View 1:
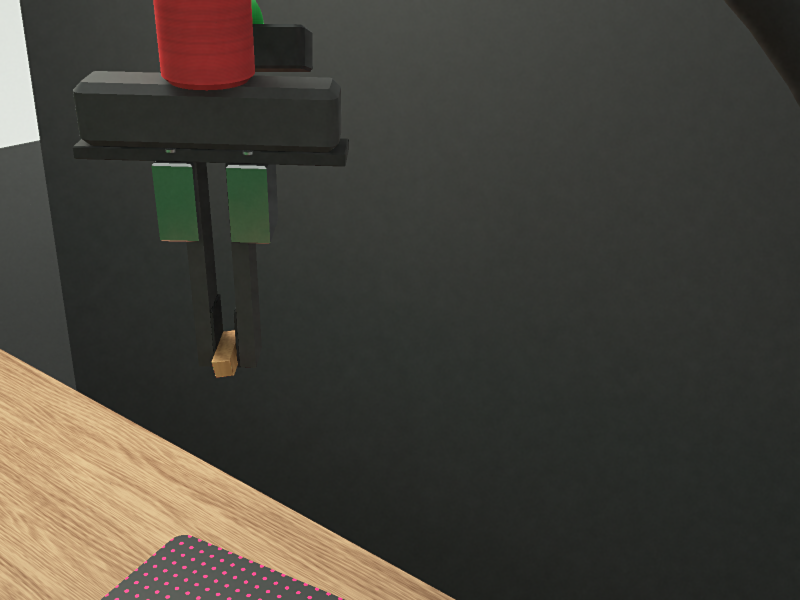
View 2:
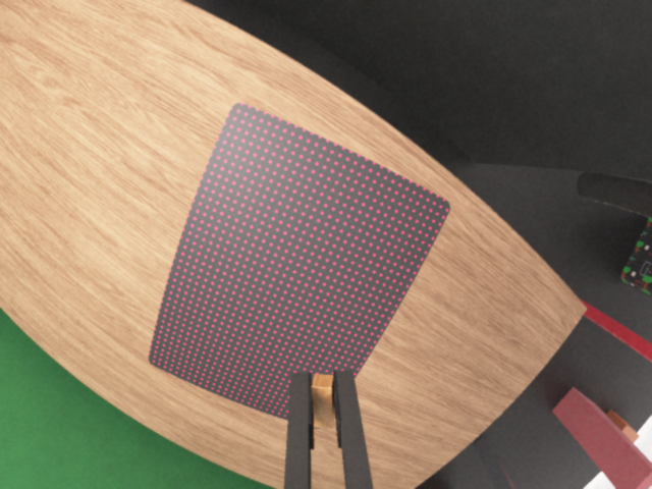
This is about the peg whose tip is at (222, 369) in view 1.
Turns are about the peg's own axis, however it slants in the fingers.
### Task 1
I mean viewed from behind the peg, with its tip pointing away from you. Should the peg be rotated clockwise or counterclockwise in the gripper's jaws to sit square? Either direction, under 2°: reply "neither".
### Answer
Counterclockwise

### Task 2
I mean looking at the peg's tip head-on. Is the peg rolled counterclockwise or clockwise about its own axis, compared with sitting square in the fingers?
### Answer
Counterclockwise
